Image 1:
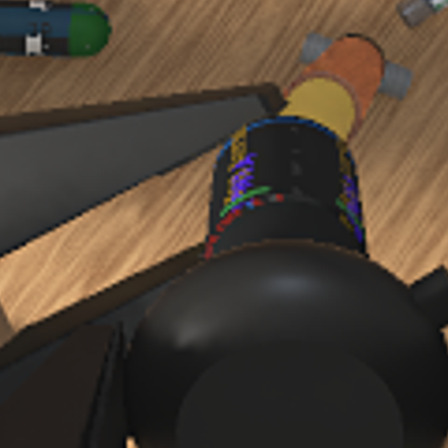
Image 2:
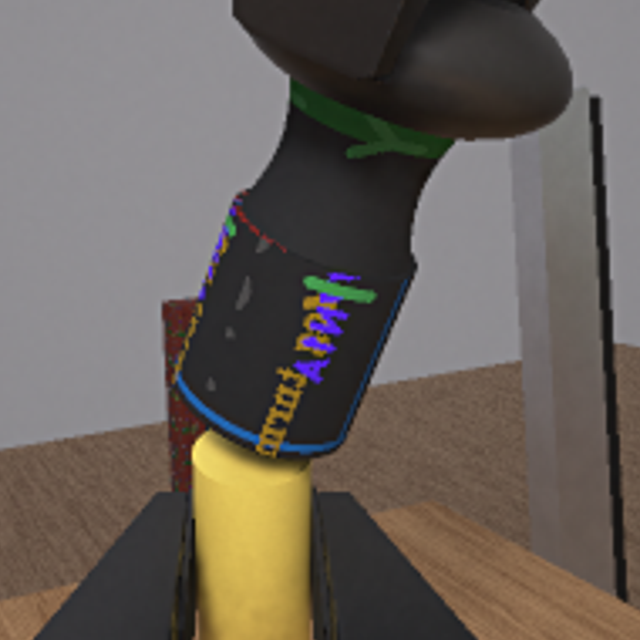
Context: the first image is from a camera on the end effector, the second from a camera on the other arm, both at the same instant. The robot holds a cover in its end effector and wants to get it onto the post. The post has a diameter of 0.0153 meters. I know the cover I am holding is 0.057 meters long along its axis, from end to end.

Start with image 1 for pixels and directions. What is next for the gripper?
Tilt the cover's rear end 9° left and 17° up in the image, pivoting on its leading end. Move the cover 2 mm left. Then slide it straight on.
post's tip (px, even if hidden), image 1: [279, 170]
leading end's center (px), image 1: [285, 179]
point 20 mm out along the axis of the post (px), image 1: [259, 198]
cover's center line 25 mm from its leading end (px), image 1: [286, 269]
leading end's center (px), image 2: [260, 400]
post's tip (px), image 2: [252, 451]
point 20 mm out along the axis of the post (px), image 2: [250, 308]
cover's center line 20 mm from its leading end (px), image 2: [312, 263]
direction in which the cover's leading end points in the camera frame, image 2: [-0.32, 0.91, 0.27]
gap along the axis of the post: 6 mm
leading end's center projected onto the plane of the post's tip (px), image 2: [260, 444]
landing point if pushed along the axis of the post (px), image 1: [290, 171]

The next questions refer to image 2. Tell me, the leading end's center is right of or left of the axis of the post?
right

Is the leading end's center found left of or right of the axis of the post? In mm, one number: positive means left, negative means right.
-1
